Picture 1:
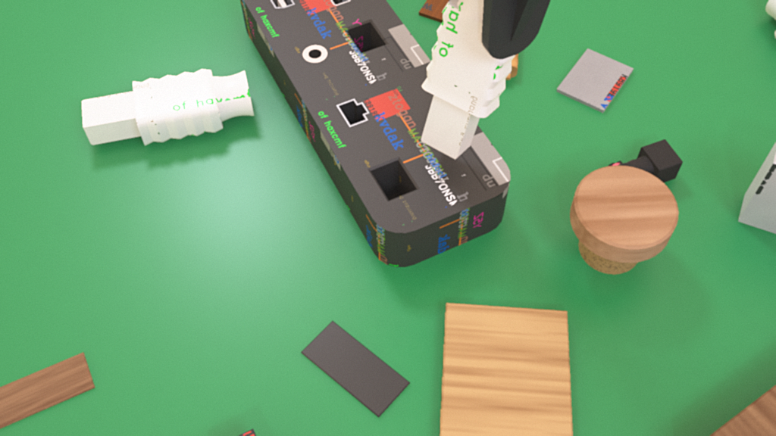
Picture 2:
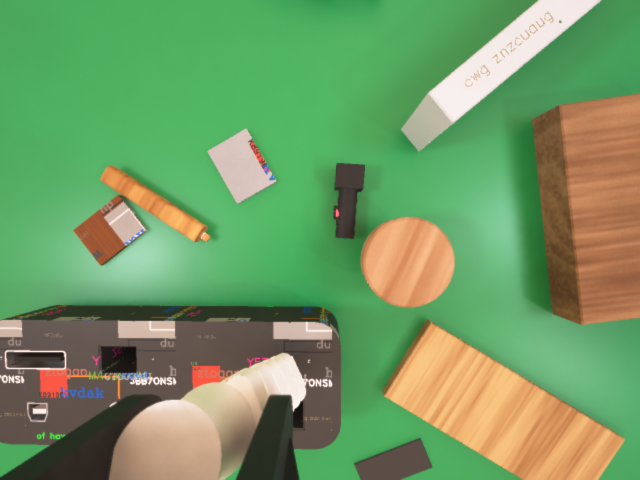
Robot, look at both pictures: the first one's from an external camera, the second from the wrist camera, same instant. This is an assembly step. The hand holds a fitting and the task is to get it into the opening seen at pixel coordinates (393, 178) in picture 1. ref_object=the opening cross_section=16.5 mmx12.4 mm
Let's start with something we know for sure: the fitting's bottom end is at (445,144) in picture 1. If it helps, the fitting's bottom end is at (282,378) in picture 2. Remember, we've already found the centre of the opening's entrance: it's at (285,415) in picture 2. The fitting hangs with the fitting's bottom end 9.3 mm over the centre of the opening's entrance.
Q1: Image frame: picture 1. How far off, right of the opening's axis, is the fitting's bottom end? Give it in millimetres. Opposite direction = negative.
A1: +19.8
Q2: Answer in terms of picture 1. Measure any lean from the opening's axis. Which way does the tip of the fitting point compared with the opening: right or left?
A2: Left
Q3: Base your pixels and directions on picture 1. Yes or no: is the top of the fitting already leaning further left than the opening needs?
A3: no
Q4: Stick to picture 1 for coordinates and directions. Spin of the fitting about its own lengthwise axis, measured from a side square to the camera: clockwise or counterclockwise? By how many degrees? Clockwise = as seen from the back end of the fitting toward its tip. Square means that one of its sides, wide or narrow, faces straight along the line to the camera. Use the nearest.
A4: 19.0° clockwise
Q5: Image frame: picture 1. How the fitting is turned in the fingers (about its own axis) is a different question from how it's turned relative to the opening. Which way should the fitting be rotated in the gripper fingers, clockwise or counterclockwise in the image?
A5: Clockwise
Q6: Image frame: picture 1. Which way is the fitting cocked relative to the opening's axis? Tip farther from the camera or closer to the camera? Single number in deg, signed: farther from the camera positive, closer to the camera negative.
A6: -15.8
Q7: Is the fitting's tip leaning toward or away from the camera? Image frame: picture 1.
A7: It's leaning toward the camera.
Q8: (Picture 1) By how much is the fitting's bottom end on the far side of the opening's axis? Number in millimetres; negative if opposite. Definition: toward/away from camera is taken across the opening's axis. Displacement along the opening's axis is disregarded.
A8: +10.8
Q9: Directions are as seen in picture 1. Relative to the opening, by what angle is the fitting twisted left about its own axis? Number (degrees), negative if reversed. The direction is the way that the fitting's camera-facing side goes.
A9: -30.2
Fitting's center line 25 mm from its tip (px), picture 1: (462,90)
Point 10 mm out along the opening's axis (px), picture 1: (393,163)
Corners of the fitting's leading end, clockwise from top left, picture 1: (421,141), (435,130), (468,147), (455,159)
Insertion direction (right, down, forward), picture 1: [0.01, 0.57, 0.82]
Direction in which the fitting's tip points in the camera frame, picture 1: [-0.21, 0.75, 0.63]
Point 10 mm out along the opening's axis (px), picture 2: (281,431)
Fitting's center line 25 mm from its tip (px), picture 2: (261,393)
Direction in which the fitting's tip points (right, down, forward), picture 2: [0.16, 0.27, 0.95]
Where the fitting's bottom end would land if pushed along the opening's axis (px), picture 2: (285,367)
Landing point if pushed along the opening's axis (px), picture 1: (444,159)
